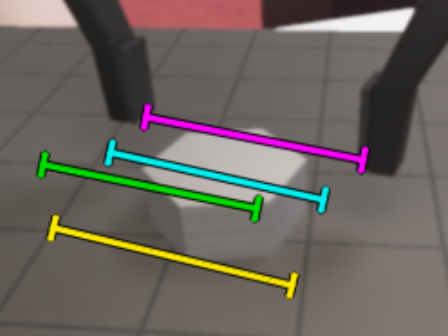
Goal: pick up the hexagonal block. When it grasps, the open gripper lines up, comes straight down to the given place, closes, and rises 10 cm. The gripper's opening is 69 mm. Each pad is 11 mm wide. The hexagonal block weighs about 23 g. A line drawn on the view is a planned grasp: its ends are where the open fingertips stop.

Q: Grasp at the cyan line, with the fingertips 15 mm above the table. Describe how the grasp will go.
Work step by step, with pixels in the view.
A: Open fingertips: (110, 152) and (323, 199)
Way in: clear.
The fingers overlap it by 3 mm from their tips.
Width at the pads: 39 mm
Once gripped, the pads press on it head-on.
Weight: about 23 g
Center of mass: (227, 191), 2 mm horizontally from the middle of where it's gripped
The pads can hold that.
Answer: It's held firmly, and lifts cleanly.
